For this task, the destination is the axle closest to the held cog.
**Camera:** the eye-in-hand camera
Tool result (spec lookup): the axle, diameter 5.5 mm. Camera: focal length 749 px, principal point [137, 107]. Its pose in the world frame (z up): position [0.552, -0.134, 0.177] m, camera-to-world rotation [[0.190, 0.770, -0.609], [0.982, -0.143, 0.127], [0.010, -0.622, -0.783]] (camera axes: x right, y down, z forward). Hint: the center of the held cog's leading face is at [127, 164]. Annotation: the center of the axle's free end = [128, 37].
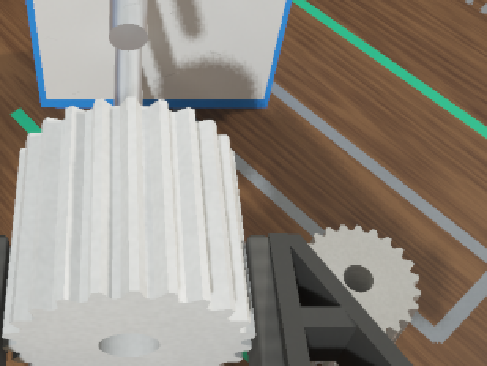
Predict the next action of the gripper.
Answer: Shift the held cog 4 mm nearer to the camera. Then guide it straight on.
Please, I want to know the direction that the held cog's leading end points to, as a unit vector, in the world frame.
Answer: [-0.98, 0.17, 0.00]
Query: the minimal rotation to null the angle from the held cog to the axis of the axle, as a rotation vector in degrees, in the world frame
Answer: [0, 0, -1]
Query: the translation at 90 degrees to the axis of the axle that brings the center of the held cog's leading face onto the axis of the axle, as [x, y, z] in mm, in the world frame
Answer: [0.0, 0.1, 3.6]
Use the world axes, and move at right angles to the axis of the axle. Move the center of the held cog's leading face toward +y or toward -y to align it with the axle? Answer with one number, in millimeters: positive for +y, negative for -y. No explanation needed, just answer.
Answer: 0
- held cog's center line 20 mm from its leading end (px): [128, 314]
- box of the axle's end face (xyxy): [108, 23, 147, 50]
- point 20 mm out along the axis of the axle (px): [128, 155]
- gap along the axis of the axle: 19 mm
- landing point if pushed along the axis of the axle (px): [127, 54]
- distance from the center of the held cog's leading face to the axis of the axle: 4 mm
